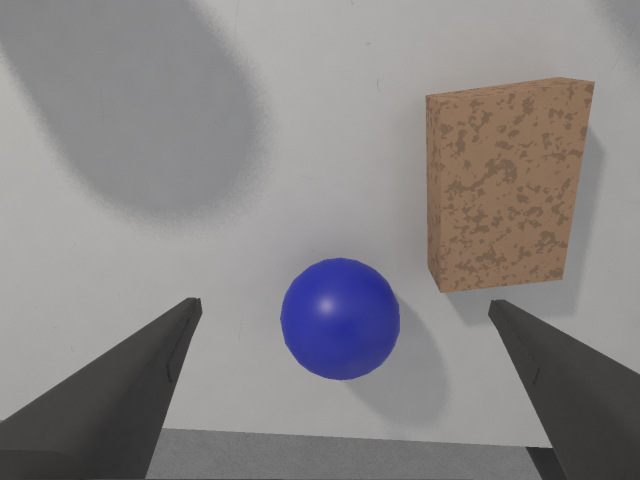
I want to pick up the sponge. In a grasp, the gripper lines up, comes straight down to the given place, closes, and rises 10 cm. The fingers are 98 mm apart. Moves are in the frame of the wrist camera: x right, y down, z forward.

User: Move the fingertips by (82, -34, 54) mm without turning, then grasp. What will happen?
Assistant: The fingers miss it, and close on air.

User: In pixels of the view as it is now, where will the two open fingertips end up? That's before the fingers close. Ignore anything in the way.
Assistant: (408, 215) and (612, 216)

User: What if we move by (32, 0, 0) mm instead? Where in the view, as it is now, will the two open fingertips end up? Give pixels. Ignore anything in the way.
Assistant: (296, 305) and (583, 307)

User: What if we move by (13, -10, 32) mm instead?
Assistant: (254, 268) and (486, 270)

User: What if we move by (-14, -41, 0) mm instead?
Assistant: (161, 185) and (449, 187)

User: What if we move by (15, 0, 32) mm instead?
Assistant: (260, 292) and (492, 294)
